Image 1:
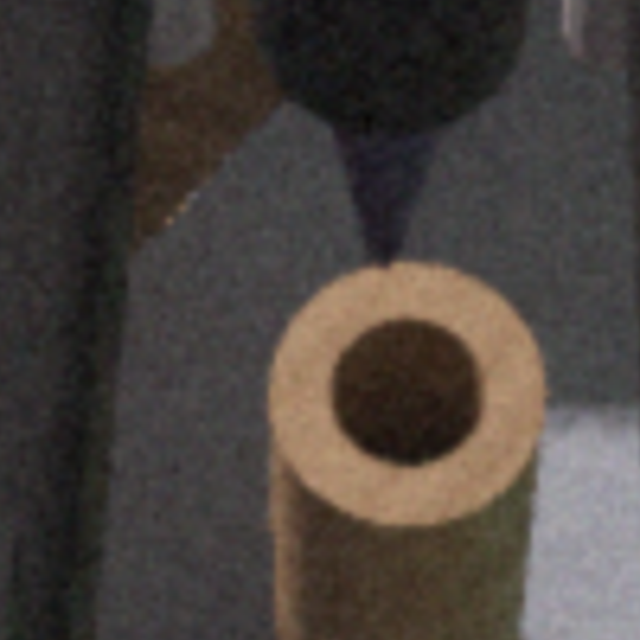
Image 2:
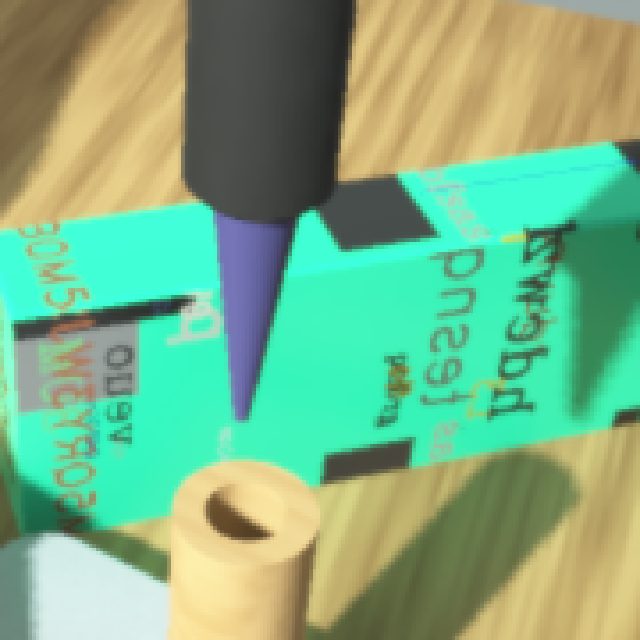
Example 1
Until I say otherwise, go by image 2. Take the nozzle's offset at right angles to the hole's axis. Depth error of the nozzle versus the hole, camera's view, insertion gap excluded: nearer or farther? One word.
nearer
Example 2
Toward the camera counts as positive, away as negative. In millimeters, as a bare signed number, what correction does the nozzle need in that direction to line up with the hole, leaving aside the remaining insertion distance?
-1.5
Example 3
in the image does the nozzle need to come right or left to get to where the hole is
right
